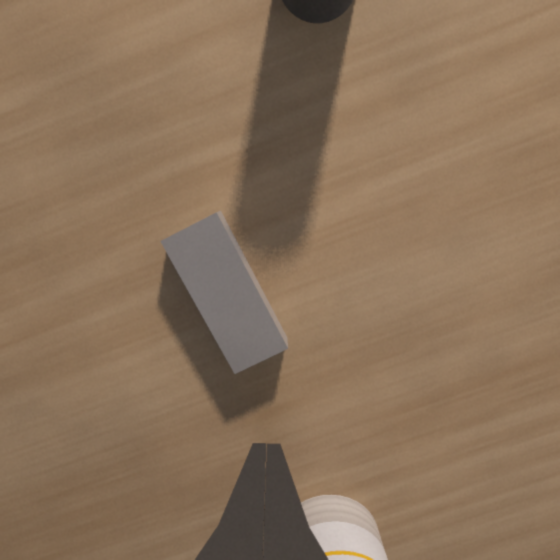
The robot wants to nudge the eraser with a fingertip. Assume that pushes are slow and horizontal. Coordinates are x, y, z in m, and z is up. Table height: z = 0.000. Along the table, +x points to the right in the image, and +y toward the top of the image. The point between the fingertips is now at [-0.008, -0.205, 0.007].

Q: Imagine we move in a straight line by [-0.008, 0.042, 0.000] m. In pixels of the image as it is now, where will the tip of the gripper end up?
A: [243, 349]

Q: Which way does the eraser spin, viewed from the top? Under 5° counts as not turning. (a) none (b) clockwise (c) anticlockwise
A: a

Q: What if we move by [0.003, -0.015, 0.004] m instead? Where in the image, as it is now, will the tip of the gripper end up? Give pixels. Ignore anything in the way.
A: [273, 492]

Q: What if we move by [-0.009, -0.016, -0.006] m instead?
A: [244, 479]
